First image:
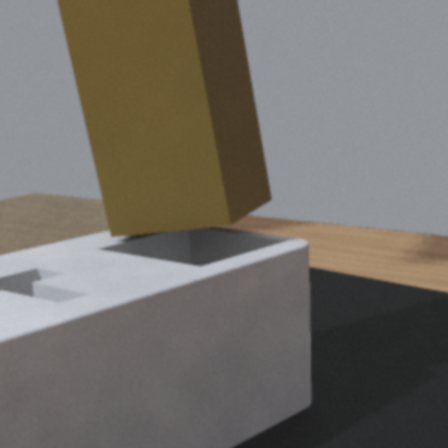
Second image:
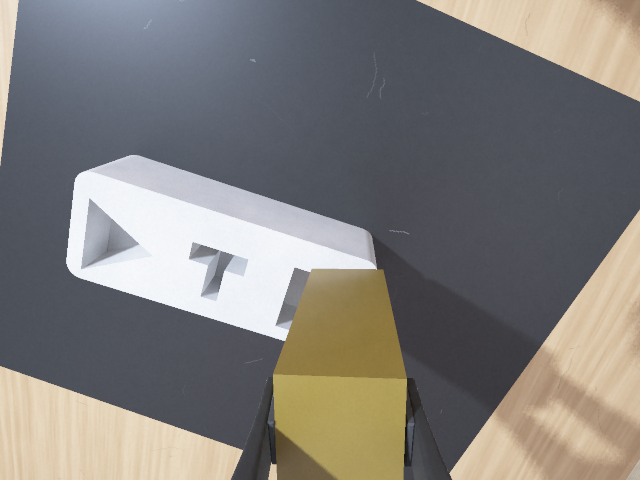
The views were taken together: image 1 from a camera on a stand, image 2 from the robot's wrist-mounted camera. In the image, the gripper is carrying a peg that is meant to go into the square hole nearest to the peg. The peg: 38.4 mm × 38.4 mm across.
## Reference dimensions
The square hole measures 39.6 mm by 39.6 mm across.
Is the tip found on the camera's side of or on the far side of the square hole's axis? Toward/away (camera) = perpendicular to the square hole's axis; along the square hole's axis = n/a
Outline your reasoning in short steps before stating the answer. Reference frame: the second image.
The second image: tip at (347, 302), square hole at (317, 307)
The first image: tip at (194, 217), square hole at (194, 244)
Let g be the gap along the axis, d the offset away from the second image's camera, and s the offset to the right in the second image
s ≈ 16.0 mm
In the second image it looks -4.9 mm out along the axis: 0.5 g + 0.86 d - 0.06 s = -4.9
In the first image it looks 8.3 mm out along the axis: 0.98 g - 0.1 d + 0.19 s = 8.3
Solving: g = 4.6 mm, d = -7.3 mm
Answer: camera's side
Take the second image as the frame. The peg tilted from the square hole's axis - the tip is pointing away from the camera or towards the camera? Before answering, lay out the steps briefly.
Tip at (347, 302)
50 mm back along its center line: (344, 344)
If it were straight, that would be at (347, 359)
The difference has a component of 13.8 px towards the camera
At about 1.93 px/mm, that's 13.8 / 1.93 = 7.2 mm
Its tail end leans asin(7.2 / 50) = 8° that way, so its tip points away from the camera
Answer: away
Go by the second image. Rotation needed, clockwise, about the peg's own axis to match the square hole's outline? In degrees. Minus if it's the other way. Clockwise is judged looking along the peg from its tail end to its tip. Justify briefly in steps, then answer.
Across its tip, its midline runs from (312, 301) to (382, 303)
Matched to the square hole, that would run from (313, 291) to (380, 314)
So it's rolled about 19° counterclockwise
Answer: 19
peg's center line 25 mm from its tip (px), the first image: (178, 136)
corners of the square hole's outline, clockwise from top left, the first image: (96, 249), (188, 226), (287, 240), (200, 266)
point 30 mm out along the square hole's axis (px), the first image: (188, 141)
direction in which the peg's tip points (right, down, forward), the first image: [0.14, 0.93, 0.33]
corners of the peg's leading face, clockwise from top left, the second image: (311, 268), (383, 269), (381, 336), (312, 334)
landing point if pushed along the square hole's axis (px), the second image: (347, 298)
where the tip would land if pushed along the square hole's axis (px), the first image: (195, 232)
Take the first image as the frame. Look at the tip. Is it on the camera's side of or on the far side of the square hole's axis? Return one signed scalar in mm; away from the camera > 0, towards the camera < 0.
17.6
